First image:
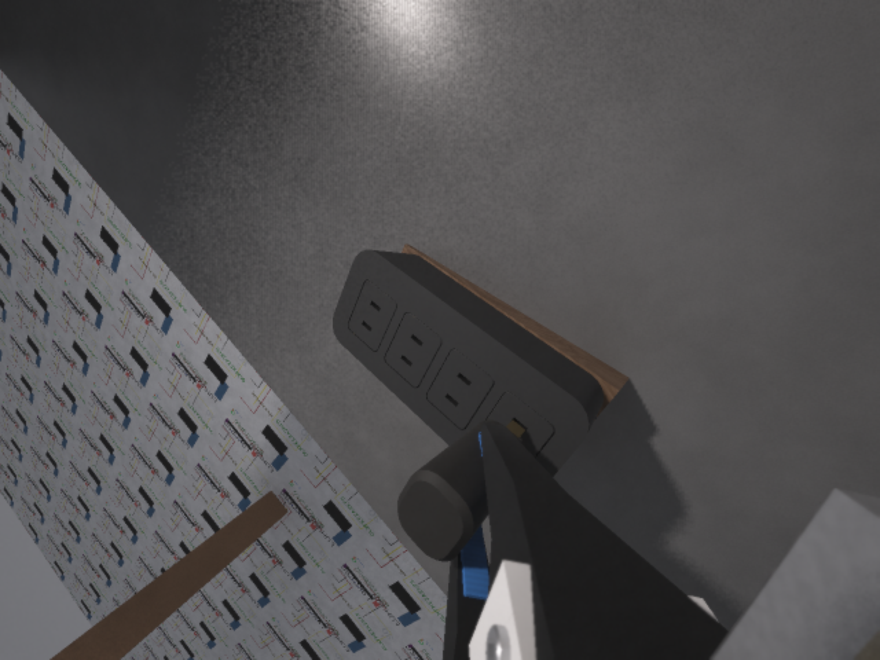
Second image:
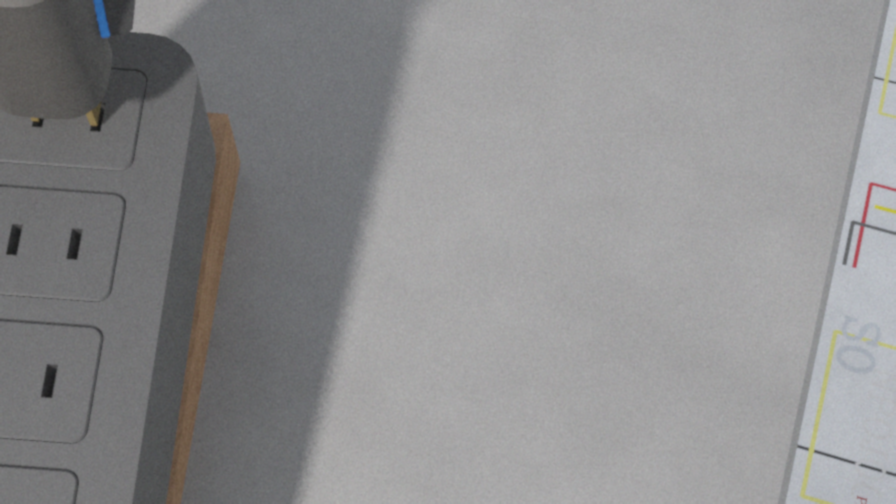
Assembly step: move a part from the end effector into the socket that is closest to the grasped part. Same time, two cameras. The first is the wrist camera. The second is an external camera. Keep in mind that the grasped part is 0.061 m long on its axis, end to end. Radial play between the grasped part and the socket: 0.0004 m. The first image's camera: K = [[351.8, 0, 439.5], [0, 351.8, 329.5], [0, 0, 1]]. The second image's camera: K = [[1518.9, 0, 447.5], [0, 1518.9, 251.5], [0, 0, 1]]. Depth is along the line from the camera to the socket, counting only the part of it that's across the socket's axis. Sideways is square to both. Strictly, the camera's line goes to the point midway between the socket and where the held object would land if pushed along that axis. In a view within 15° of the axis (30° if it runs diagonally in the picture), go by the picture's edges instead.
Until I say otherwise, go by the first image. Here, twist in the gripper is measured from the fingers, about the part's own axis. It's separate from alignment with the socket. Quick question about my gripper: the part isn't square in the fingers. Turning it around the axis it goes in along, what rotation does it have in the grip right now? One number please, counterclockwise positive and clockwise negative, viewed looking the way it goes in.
-14°
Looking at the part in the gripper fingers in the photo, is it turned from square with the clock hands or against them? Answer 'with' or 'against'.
with
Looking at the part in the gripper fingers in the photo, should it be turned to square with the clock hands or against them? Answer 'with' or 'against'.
against
